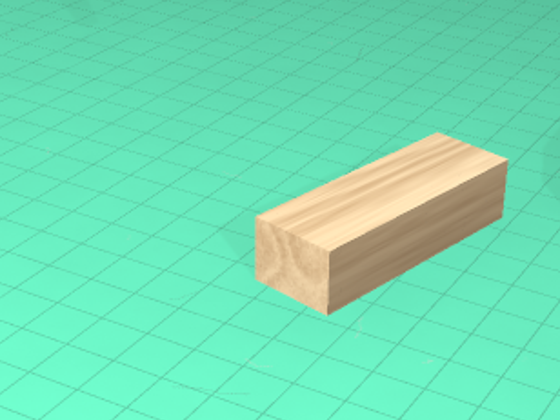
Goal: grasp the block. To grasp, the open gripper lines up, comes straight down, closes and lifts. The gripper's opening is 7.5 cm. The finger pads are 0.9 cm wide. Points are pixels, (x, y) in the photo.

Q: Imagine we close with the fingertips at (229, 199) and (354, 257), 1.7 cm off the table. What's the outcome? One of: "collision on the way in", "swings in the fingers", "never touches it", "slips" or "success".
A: collision on the way in
